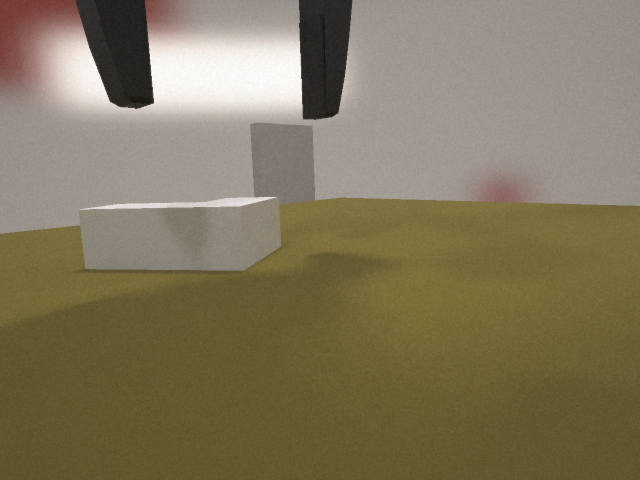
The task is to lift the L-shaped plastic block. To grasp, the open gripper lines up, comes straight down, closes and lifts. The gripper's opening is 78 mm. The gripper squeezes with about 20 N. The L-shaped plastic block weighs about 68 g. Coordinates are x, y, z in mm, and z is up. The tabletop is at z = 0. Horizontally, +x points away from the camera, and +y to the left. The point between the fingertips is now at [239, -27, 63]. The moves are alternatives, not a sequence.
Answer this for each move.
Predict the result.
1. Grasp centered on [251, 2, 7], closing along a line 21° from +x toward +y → It's held firmly, and lifts cleanly.
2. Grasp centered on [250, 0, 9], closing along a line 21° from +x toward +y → It's held firmly, and lifts cleanly.
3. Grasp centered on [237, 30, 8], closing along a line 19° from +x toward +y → It's held firmly, and lifts cleanly.
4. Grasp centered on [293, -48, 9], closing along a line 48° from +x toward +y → The fingers miss it, and close on air.
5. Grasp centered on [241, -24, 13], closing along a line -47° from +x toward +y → It slips out as the fingers close.
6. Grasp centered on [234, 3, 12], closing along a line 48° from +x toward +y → A finger hits the L-shaped plastic block on the way in.
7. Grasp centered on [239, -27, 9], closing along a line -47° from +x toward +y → It slips out as the fingers close.
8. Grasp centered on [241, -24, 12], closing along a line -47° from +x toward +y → It slips out as the fingers close.
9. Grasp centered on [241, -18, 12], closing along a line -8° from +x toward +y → A finger hits the L-shaped plastic block on the way in.
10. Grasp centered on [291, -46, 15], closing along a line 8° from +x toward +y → The fingers miss it, and close on air.
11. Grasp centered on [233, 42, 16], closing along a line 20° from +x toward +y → A finger catches its edge, and pushes it aside.
